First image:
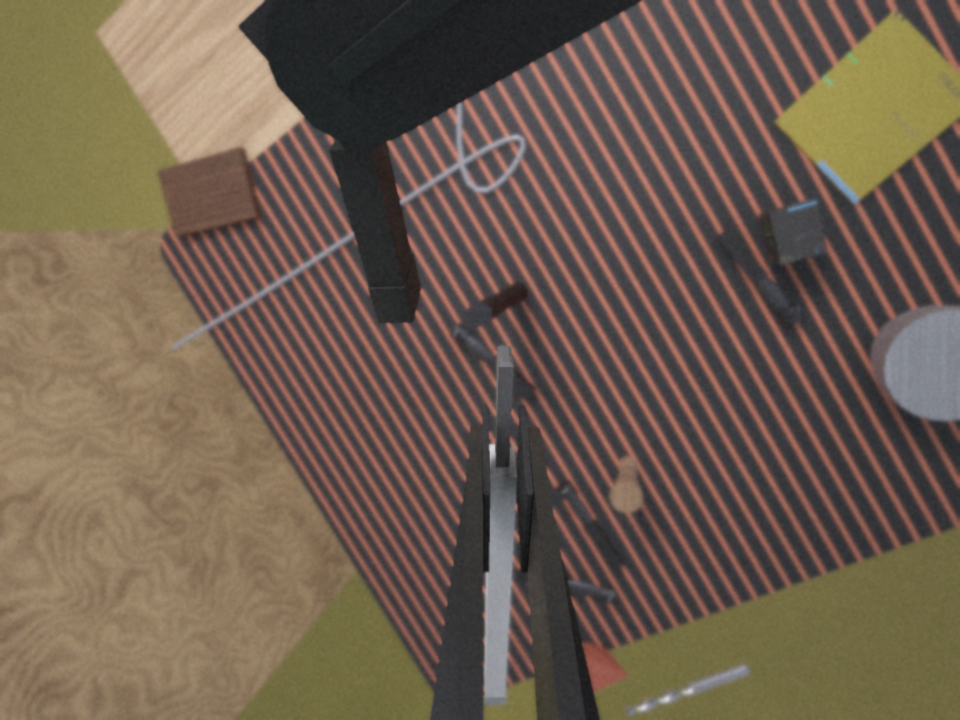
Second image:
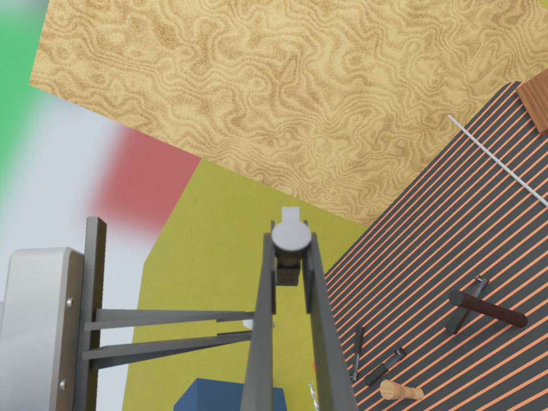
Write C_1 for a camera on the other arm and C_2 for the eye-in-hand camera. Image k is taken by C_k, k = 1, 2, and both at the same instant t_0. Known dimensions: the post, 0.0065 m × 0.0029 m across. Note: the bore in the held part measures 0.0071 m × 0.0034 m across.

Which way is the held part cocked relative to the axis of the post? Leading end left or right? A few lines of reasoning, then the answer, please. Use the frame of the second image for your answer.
Leading end at (286, 278)
50 mm back along its center line: (289, 251)
If it were straight, that would be at (310, 264)
The difference has a component of 19.8 px left
At about 2.75 px/mm, that's 19.8 / 2.75 = 7.2 mm
Its rear end leans asin(7.2 / 50) = 8° that way, so its leading end points right
Final answer: right
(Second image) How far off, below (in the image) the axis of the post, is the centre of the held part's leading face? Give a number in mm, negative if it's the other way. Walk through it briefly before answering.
Leading end at (286, 278), post at (268, 325)
Gap along the axis ≈ 4.4 mm
Pushed straight on, it lands at (285, 279)
Its miss has a component of 45.7 px up in the image
Scale that way ≈ 2.11 px/mm
Offset = 45.7 / 2.11 = 21.7 mm
Final answer: -21.7
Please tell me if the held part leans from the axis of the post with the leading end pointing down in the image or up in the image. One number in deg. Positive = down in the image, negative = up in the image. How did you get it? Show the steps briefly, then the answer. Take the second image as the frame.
Leading end at (286, 278)
50 mm back along its center line: (289, 251)
If it were straight, that would be at (310, 264)
The difference has a component of 13.3 px up in the image
At about 2.8 px/mm, that's 13.3 / 2.8 = 4.8 mm
Its rear end leans asin(4.8 / 50) = 6° that way, so its leading end points down in the image
Final answer: 6
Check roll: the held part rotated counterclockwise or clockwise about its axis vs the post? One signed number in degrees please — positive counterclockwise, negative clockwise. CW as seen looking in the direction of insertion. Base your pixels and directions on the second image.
-7
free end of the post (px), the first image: (505, 353)
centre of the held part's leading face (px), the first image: (400, 305)
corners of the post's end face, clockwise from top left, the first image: (500, 345), (508, 345), (509, 361), (502, 361)
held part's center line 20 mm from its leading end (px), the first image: (378, 220)
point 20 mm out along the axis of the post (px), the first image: (508, 261)
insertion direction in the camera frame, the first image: [0.00, 0.79, 0.61]
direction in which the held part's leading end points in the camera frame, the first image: [0.11, 0.70, 0.71]
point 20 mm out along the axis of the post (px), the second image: (273, 326)
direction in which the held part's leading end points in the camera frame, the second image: [0.01, 0.39, 0.92]
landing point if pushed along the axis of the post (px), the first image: (402, 323)
